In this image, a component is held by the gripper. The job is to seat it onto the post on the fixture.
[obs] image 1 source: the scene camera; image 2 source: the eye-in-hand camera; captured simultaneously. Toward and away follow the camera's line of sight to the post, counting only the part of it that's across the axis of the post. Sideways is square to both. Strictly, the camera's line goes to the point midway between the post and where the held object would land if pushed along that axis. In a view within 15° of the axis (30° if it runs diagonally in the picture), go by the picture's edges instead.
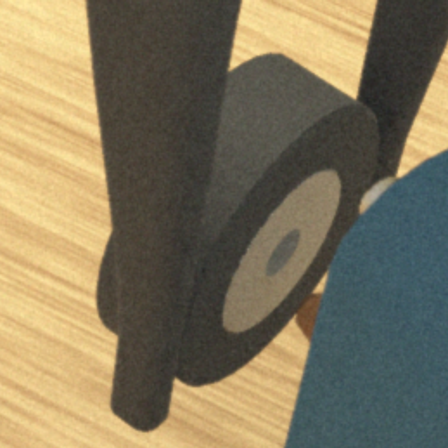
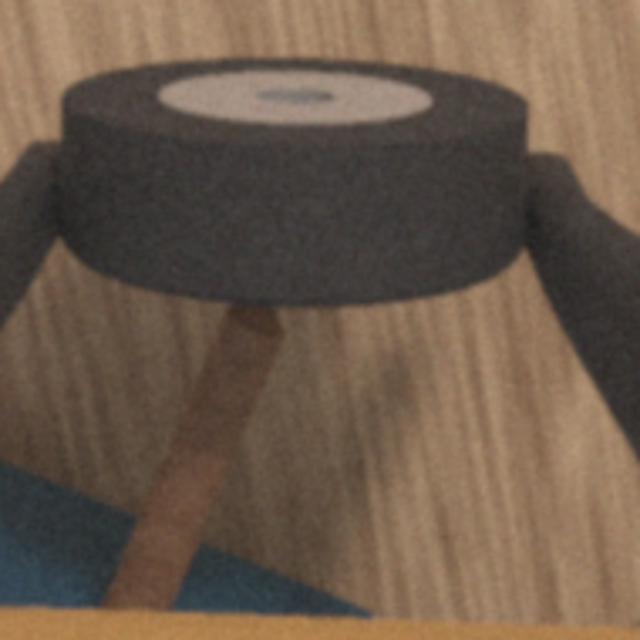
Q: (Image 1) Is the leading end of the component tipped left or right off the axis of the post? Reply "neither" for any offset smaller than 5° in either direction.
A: right

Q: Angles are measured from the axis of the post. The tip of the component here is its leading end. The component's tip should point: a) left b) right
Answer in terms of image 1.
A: a

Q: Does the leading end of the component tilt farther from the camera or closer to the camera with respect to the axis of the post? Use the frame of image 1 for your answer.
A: farther

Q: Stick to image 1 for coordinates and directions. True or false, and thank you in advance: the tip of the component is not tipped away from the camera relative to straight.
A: False

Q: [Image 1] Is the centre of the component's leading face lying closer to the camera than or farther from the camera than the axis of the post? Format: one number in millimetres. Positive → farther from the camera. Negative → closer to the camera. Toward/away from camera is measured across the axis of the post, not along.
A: -1
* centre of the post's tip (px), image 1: x=310, y=301
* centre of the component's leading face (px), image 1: x=282, y=253
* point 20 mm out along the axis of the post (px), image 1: x=234, y=197
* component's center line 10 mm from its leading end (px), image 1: x=224, y=214
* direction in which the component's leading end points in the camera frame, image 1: [0.76, 0.57, -0.31]
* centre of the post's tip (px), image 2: x=261, y=308
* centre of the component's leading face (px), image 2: x=292, y=242
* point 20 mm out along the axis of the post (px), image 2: x=340, y=121
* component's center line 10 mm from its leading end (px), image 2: x=294, y=139
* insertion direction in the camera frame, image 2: [-0.37, 0.91, 0.18]
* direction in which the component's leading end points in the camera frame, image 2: [-0.02, 0.99, 0.17]
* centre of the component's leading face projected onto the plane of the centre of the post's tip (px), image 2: x=262, y=313
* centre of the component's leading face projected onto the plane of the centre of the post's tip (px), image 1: x=312, y=294
